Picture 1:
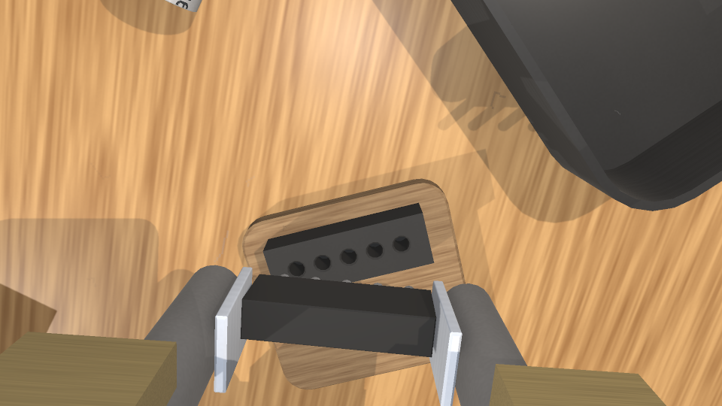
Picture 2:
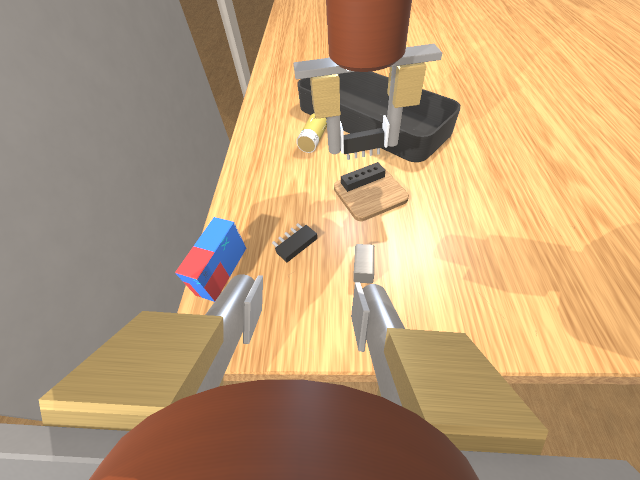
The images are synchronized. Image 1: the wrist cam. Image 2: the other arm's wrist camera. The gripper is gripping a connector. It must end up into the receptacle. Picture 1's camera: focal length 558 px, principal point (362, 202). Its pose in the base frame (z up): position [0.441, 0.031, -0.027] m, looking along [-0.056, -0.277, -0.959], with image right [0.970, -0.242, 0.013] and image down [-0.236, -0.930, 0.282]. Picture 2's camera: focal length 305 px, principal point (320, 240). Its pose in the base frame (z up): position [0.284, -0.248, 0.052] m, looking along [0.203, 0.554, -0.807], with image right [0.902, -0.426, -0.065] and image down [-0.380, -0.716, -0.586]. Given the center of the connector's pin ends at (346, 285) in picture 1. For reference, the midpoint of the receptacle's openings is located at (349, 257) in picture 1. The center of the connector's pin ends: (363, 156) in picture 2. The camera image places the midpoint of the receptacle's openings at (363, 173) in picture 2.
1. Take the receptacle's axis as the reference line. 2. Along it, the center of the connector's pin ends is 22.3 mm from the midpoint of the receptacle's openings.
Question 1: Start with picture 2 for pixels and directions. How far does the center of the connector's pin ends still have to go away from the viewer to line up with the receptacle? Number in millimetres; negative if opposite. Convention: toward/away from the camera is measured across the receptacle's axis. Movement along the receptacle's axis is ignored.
-1.0

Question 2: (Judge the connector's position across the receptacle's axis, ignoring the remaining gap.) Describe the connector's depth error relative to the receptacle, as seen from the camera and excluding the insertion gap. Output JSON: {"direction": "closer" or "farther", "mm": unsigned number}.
{"direction": "farther", "mm": 1.0}

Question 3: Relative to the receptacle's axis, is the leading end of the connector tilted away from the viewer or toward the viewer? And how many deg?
3.5° toward

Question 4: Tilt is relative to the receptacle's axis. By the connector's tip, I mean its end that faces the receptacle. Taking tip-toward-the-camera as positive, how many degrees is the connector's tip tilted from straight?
3.5 degrees

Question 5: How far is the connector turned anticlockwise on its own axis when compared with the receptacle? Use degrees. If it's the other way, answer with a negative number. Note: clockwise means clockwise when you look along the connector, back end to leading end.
-18.6

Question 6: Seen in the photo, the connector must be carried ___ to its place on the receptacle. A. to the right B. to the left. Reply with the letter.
A

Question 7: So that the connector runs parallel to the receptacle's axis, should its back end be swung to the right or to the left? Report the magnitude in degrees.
4.8° right
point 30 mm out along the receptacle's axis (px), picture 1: (347, 303)
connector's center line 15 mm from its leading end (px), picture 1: (341, 308)
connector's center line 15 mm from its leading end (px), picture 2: (363, 143)
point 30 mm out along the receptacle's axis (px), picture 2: (364, 150)
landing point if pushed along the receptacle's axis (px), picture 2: (362, 172)
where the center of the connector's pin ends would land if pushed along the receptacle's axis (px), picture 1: (347, 253)

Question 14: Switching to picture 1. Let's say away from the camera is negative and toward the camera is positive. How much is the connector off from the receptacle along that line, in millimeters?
+1.1 mm
